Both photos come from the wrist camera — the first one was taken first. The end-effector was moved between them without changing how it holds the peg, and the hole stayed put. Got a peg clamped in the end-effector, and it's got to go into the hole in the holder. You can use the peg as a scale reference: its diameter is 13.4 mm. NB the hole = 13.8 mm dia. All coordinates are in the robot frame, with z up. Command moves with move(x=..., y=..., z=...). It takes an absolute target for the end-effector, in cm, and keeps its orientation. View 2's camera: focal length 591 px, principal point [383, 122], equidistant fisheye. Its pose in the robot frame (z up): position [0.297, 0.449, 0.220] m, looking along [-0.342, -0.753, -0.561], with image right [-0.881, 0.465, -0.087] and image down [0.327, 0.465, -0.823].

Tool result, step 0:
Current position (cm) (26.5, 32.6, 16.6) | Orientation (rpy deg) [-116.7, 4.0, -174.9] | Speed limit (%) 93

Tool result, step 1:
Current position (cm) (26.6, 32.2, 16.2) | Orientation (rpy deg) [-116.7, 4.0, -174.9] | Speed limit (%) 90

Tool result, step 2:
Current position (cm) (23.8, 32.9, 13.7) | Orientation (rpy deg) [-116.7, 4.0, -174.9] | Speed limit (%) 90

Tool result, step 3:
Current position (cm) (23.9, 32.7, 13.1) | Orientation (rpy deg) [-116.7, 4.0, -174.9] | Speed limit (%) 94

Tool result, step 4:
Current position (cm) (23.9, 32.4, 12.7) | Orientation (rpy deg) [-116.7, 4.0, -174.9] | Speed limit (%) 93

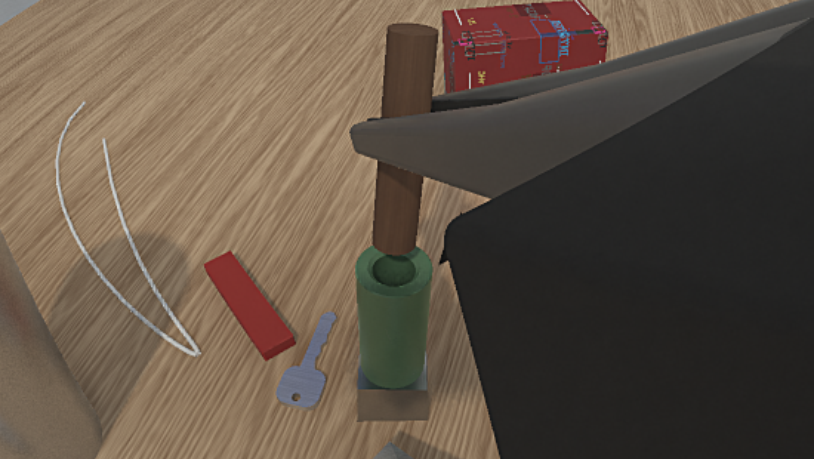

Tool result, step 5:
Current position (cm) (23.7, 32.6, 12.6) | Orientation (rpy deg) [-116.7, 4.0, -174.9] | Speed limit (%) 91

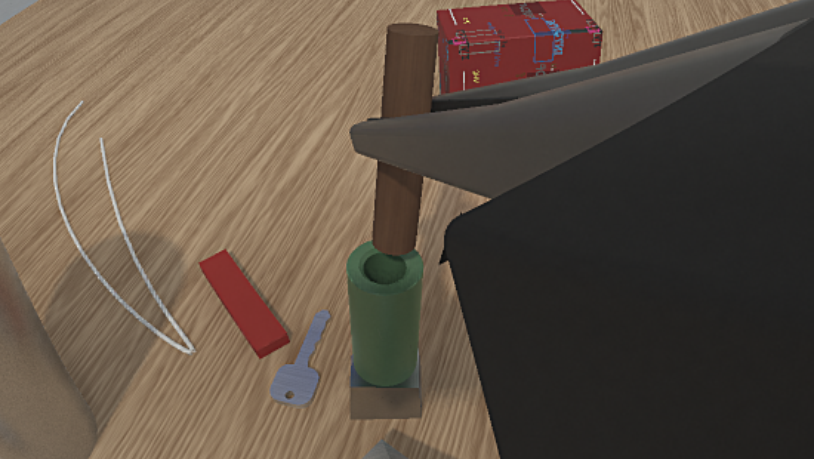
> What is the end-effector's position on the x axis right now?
23.7 cm
